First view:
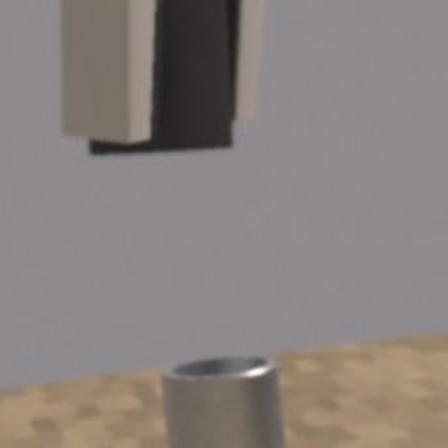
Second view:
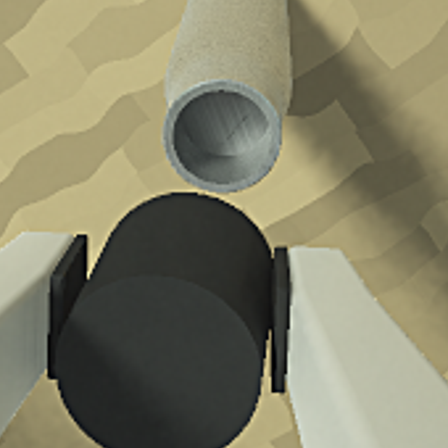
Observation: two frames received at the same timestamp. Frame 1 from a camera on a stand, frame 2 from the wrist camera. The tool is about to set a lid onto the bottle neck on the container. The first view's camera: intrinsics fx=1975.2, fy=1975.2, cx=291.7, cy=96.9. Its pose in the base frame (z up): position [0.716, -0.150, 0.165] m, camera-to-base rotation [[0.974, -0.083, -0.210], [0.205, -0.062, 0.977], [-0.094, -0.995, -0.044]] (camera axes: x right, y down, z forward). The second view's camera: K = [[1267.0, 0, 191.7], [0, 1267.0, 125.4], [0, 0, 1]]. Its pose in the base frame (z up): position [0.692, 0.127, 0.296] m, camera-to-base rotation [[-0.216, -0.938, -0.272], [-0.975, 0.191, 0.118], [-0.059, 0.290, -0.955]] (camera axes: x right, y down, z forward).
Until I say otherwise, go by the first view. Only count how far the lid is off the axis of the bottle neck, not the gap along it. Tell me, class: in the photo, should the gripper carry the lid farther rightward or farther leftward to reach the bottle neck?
It should carry it farther rightward.

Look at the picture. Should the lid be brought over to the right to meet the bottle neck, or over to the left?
right

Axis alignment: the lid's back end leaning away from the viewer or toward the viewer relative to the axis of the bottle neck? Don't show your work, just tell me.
away

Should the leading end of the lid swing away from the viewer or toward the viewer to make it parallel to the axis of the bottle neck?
away

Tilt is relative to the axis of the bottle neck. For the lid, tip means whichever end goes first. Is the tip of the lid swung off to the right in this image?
No.

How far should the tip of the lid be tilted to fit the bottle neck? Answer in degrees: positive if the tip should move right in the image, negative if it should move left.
+2.5°

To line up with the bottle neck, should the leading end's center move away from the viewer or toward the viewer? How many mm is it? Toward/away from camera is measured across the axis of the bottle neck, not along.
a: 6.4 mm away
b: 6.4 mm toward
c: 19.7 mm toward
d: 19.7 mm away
b

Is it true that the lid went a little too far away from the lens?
Yes
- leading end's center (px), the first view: (161, 151)
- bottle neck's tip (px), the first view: (219, 366)
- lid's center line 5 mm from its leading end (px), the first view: (160, 119)
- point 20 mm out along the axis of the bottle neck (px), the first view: (206, 239)
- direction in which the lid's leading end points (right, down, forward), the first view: [0.05, 1.00, 0.00]
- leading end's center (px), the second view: (188, 274)
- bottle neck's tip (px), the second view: (221, 137)
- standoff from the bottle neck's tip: 33.9 mm
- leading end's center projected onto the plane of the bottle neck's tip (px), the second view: (202, 186)
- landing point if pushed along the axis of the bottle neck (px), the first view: (182, 363)
